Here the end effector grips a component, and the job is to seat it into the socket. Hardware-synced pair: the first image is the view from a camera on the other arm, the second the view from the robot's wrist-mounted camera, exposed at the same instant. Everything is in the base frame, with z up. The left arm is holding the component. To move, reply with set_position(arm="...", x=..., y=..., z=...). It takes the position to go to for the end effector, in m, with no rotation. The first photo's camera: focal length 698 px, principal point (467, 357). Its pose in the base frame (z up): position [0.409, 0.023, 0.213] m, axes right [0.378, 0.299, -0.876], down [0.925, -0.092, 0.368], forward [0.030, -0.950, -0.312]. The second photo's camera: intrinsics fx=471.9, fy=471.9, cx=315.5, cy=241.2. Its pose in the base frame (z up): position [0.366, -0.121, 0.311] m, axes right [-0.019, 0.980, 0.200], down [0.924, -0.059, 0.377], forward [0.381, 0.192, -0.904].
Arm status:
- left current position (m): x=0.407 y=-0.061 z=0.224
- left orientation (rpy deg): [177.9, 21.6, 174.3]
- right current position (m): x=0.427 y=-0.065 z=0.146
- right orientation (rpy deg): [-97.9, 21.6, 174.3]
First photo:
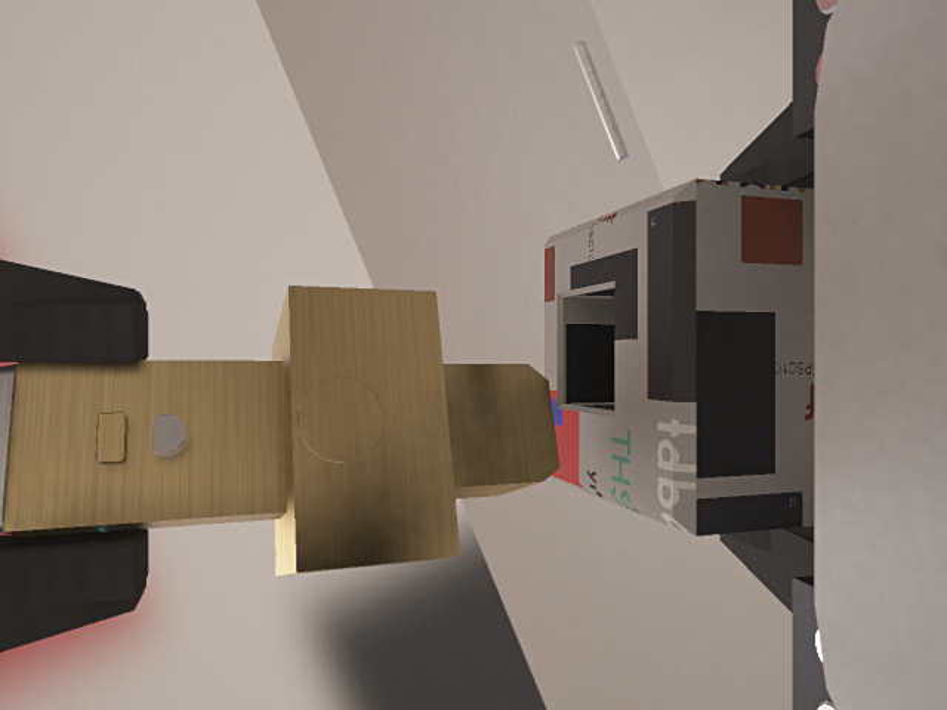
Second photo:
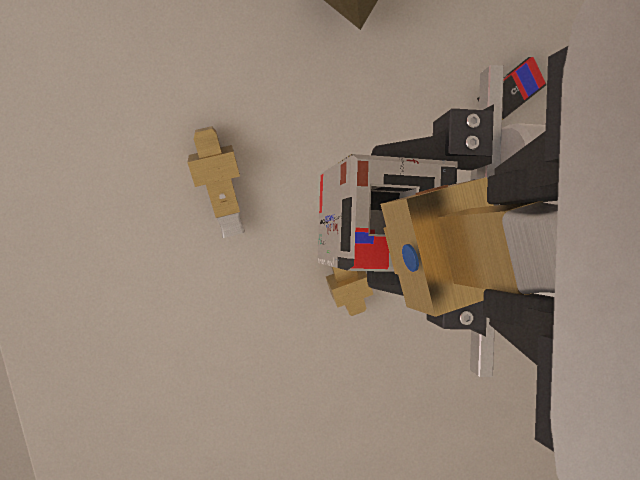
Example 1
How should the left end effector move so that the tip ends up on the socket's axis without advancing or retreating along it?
set_position(arm="left", x=0.397, y=-0.061, z=0.220)
